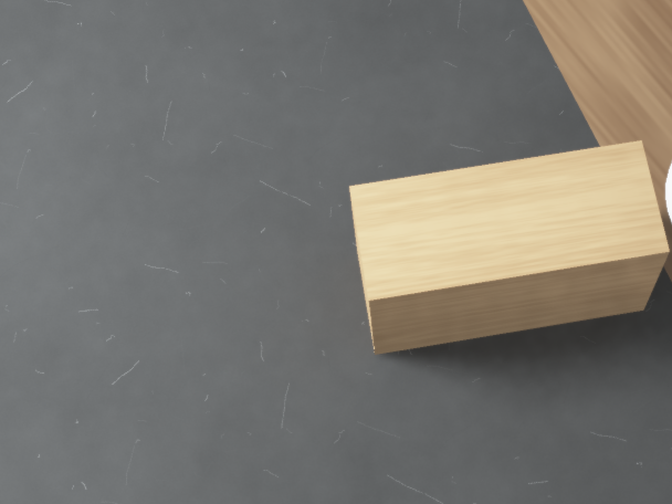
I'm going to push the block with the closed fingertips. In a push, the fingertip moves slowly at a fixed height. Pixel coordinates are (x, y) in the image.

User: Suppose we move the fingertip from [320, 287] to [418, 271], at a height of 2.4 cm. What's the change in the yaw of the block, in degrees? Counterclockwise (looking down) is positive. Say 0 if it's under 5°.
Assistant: 0
